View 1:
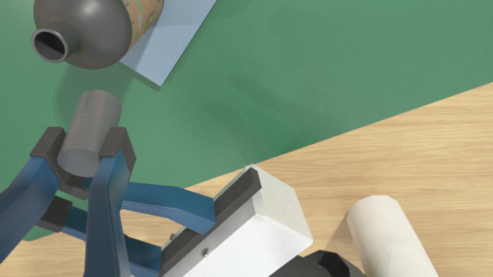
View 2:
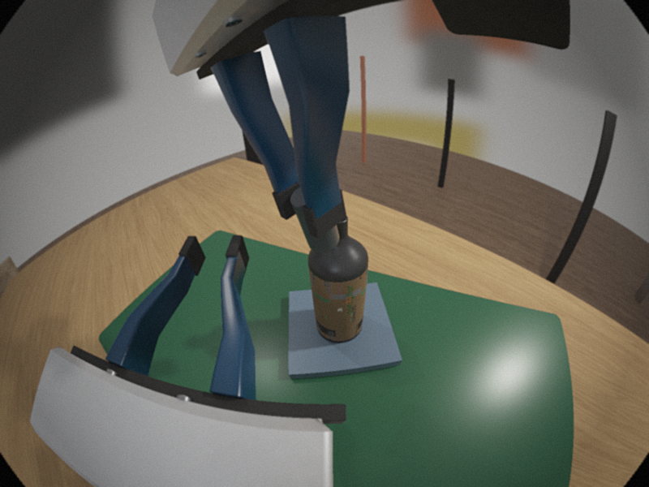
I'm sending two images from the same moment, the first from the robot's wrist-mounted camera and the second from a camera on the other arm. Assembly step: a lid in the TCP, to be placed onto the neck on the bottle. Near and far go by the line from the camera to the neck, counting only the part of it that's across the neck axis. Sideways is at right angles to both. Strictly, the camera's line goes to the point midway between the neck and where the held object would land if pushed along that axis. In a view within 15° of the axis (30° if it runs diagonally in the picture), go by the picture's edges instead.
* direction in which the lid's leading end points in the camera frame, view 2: [0.20, 0.63, 0.75]
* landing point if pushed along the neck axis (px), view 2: [323, 243]
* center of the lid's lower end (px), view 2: [323, 239]
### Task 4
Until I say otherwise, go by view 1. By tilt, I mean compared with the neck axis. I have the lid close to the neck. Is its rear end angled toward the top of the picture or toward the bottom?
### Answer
Bottom
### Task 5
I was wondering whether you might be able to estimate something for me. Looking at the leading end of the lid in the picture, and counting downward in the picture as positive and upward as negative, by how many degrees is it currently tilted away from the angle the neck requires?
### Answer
-15°
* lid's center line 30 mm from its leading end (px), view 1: [84, 161]
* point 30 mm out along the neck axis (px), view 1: [1, 76]
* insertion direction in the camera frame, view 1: [-0.02, -0.54, 0.84]
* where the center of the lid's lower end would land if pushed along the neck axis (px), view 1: [103, 102]
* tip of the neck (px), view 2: [337, 217]
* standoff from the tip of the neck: 2 mm
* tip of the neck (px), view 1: [49, 46]
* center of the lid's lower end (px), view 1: [101, 104]
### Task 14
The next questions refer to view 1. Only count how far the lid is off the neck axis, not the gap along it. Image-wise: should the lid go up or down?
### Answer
Up
